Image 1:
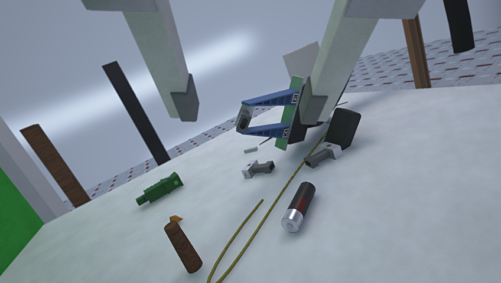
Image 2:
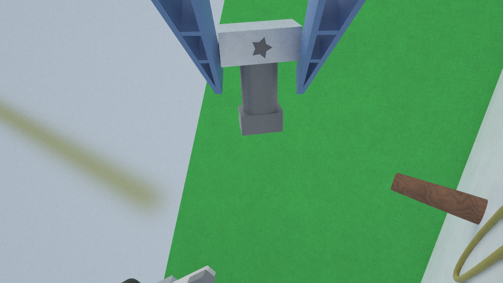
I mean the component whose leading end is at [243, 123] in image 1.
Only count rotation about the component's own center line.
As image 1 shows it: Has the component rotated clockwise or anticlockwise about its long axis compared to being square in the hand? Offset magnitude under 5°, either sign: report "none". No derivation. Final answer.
Clockwise
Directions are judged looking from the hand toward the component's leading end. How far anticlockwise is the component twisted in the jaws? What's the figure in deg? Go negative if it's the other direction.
+10
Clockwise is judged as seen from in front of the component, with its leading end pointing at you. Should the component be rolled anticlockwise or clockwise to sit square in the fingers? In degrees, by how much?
10° anticlockwise
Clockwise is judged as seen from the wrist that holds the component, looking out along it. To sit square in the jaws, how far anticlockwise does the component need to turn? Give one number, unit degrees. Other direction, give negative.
-10
